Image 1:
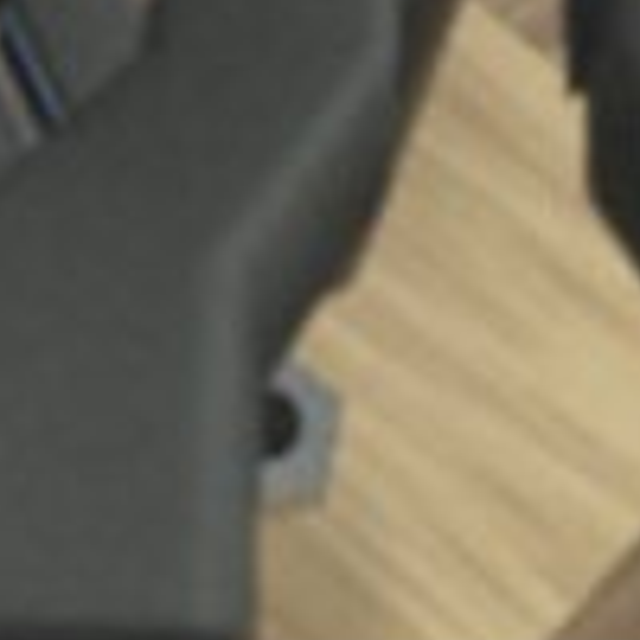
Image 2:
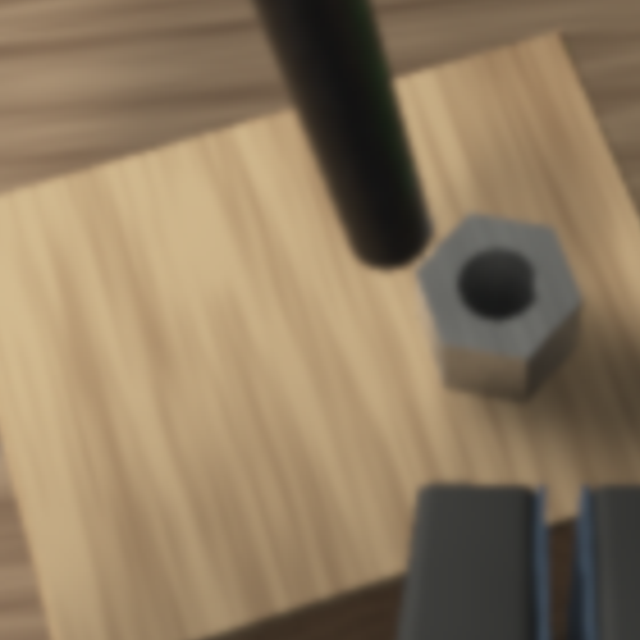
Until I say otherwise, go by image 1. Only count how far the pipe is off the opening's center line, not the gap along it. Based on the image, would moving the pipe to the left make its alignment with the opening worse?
No
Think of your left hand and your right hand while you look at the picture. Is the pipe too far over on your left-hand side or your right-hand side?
It's too far over on the right-hand side.
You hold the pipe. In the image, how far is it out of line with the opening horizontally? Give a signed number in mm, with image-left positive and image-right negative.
-4 mm
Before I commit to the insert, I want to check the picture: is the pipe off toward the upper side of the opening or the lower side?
It's off toward the upper side in the picture.
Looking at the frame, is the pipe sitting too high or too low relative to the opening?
Too high
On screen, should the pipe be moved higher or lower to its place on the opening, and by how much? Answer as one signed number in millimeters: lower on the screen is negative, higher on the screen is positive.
-8 mm
